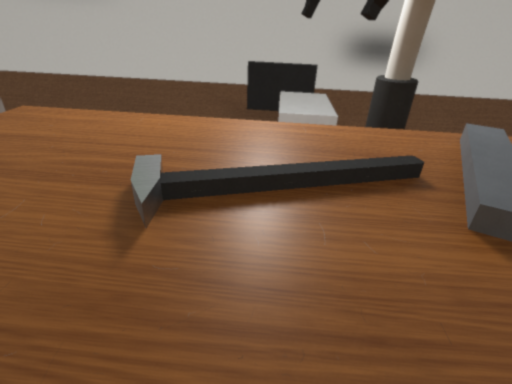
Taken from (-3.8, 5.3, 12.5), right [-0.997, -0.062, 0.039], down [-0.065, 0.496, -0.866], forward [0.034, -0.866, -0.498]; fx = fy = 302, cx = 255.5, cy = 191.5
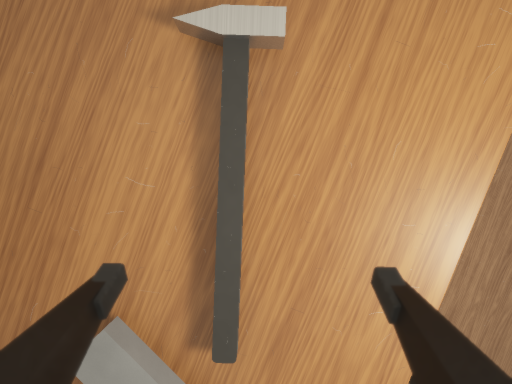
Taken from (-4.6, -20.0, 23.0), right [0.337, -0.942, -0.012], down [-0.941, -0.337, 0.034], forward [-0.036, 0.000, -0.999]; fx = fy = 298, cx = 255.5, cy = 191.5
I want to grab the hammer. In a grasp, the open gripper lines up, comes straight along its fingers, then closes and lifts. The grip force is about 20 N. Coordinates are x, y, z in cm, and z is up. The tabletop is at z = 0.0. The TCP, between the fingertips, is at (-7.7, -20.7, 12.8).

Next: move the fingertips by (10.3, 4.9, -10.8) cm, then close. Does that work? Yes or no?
No

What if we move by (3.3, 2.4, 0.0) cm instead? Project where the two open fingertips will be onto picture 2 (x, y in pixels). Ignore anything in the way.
(93, 158) and (340, 160)

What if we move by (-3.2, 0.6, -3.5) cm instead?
(126, 307) and (307, 310)

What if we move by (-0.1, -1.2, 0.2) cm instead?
(157, 287) and (407, 290)

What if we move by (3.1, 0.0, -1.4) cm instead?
(167, 186) and (386, 189)

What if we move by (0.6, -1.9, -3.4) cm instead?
(201, 250) and (386, 252)

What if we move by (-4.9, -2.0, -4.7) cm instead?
(173, 347) and (340, 349)
